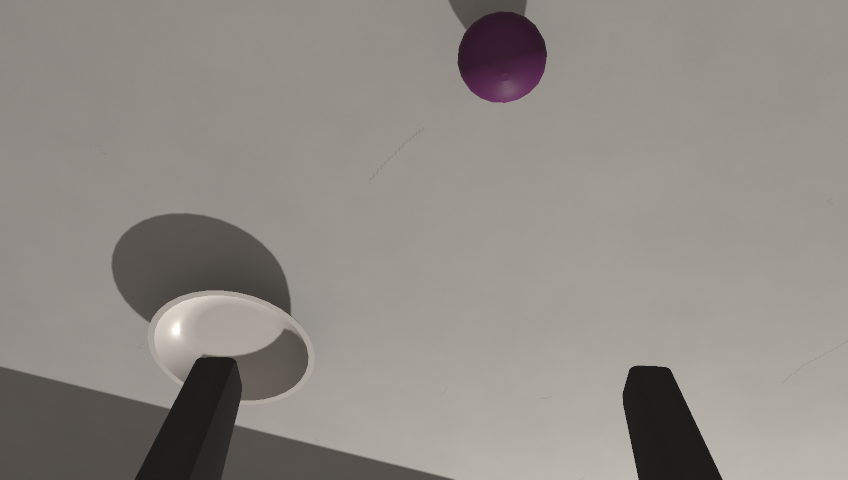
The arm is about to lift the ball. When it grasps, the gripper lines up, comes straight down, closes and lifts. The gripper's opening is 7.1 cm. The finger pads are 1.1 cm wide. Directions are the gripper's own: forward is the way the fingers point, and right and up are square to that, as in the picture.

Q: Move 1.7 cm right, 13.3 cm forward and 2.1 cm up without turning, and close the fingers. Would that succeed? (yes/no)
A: no

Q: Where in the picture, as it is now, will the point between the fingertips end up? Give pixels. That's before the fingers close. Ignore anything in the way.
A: (492, 8)
